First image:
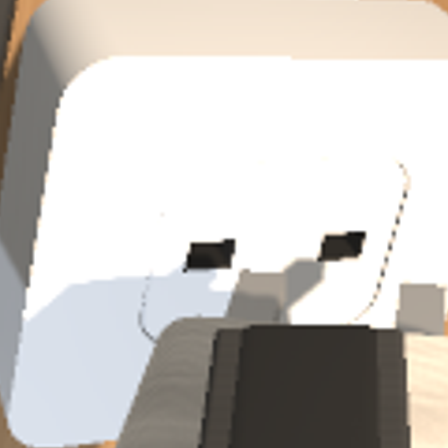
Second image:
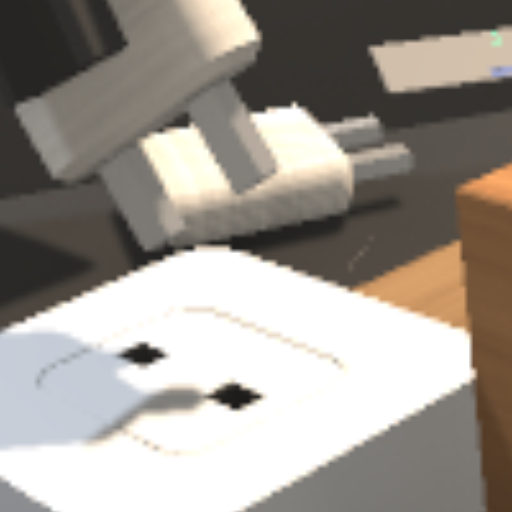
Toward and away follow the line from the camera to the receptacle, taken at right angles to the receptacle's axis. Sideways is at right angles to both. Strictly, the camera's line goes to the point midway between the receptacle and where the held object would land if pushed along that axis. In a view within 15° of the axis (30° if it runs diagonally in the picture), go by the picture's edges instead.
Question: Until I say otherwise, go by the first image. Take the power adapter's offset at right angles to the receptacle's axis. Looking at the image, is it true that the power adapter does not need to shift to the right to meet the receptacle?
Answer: Yes

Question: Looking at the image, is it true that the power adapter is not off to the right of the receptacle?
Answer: No

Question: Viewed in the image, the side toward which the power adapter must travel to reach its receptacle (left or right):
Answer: Left

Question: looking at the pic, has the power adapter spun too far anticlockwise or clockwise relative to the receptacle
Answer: anticlockwise

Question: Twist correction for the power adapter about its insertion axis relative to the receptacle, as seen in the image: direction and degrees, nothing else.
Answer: clockwise 14°

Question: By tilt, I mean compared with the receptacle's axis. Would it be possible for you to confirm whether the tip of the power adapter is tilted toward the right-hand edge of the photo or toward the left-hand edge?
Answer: It is tilted toward the right-hand edge.

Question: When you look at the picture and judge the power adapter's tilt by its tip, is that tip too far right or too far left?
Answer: The tip is too far right.

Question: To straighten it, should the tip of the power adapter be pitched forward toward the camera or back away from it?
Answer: The tip should be pitched forward toward the camera.

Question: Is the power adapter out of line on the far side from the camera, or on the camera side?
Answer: On the camera side, 8.0 mm.

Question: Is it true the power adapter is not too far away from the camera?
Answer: Yes
